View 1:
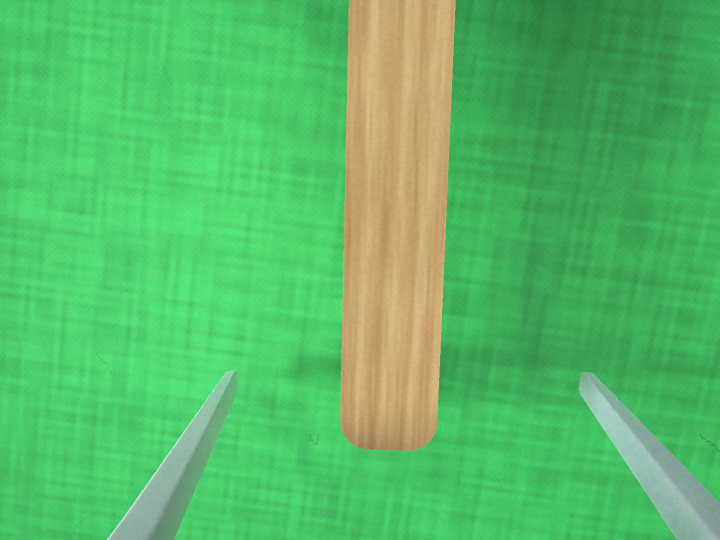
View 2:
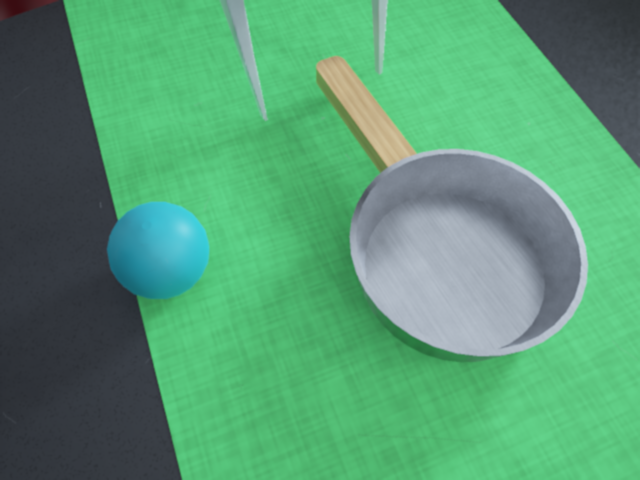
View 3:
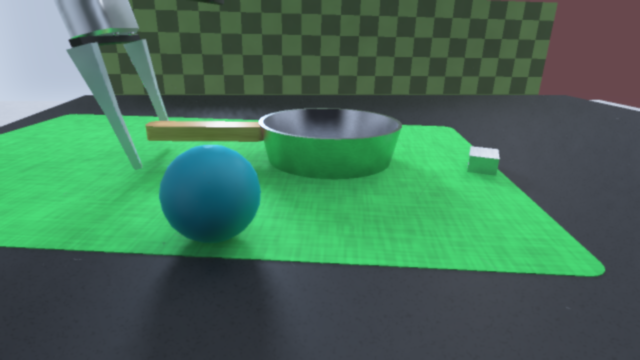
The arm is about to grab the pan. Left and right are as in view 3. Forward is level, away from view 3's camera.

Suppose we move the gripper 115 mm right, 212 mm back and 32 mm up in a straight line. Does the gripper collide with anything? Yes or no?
Yes
